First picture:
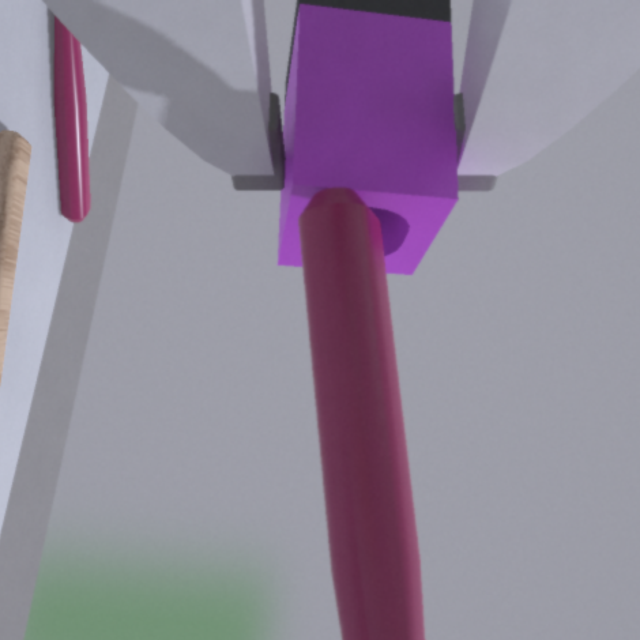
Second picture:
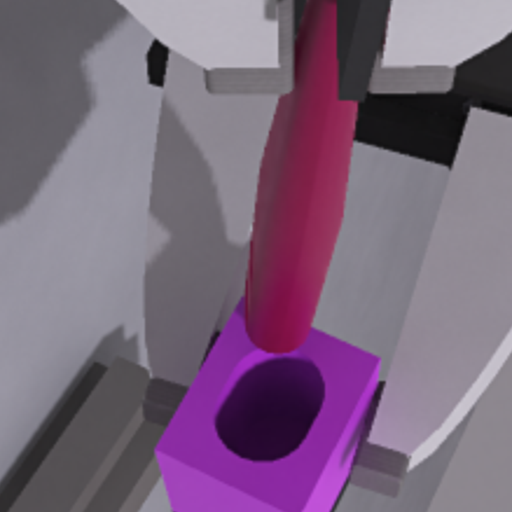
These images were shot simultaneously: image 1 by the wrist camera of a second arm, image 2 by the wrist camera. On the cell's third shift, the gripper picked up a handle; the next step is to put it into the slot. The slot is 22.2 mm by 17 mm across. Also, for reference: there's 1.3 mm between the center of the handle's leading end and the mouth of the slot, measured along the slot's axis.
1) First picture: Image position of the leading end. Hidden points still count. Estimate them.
(337, 199)
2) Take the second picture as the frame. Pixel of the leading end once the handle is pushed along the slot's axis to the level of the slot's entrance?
(276, 317)
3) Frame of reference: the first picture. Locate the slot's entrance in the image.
(359, 235)
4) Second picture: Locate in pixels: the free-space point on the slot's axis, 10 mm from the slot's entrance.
(268, 381)
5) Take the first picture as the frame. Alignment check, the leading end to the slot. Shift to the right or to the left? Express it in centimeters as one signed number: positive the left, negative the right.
-0.39
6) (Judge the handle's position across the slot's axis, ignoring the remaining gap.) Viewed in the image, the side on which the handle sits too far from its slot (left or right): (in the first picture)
Left
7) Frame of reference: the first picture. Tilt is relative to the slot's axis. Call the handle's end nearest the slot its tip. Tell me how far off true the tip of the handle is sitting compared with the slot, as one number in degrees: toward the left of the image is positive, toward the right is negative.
7°
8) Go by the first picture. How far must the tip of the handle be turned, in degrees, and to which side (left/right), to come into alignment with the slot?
7 degrees, right
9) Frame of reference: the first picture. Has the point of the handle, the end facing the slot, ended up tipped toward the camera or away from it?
Toward the camera
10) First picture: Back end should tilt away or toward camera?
toward
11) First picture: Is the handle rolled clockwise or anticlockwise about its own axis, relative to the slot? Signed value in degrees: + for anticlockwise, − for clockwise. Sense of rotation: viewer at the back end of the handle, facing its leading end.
27
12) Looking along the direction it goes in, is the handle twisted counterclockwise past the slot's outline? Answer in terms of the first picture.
Yes.
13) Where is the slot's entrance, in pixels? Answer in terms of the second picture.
(269, 402)
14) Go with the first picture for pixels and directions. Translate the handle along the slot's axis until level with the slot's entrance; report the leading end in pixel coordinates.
(337, 192)
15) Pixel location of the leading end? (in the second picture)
(276, 314)
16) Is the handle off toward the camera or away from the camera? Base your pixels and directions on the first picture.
toward the camera
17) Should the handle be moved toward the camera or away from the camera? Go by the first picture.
away from the camera
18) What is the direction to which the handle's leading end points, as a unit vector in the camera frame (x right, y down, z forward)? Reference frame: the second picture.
[-0.06, 0.31, 0.95]
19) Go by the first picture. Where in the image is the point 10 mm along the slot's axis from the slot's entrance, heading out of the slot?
(359, 285)
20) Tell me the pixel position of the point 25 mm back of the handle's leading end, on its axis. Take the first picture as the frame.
(353, 348)
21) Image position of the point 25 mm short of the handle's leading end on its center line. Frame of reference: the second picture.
(285, 268)
